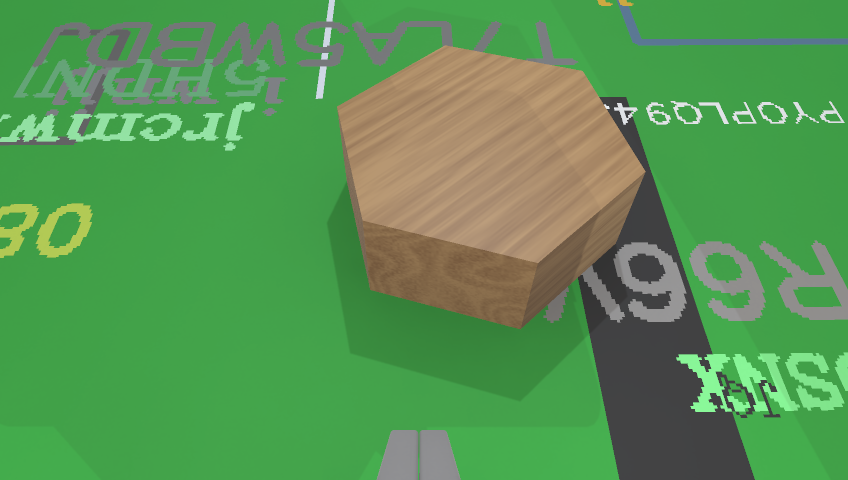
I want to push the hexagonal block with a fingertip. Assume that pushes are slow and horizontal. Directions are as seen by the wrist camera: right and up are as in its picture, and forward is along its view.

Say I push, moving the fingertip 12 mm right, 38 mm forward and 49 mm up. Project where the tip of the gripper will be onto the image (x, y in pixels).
[469, 215]

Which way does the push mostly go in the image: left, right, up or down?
up

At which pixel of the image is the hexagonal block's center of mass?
[480, 176]

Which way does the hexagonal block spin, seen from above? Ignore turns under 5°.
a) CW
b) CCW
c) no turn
c

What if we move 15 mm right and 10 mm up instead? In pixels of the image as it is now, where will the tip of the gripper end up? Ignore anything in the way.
[496, 416]

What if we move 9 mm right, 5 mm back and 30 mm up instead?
[467, 314]

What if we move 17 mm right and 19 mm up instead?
[506, 366]
